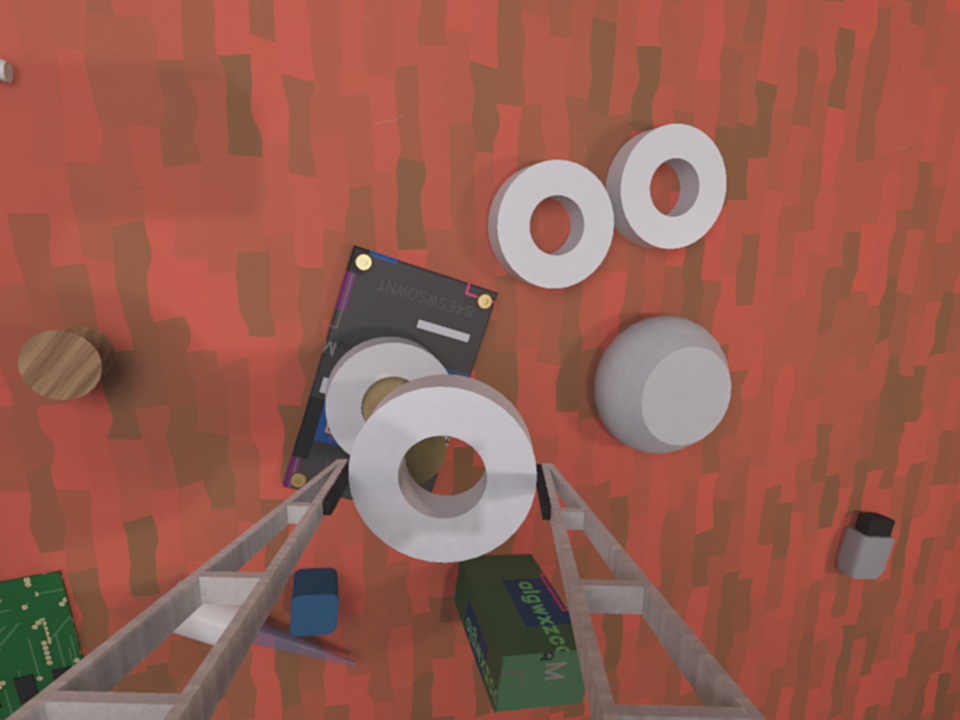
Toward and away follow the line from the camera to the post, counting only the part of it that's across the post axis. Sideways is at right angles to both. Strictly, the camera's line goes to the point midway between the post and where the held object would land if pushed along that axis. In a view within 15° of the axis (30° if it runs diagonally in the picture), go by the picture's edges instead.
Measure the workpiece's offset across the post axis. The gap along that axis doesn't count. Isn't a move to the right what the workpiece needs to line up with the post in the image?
No
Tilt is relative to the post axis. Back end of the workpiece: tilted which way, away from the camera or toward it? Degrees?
Toward the camera, 6.5°
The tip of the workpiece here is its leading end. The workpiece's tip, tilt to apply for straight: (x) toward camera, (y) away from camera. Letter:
x
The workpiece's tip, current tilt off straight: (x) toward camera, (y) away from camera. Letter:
y
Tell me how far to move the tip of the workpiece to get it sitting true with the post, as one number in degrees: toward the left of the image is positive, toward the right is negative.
14.7°
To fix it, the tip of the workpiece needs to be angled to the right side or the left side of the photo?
It needs to be angled to the left side.
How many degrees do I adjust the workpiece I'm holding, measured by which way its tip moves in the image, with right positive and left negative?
-14.7°
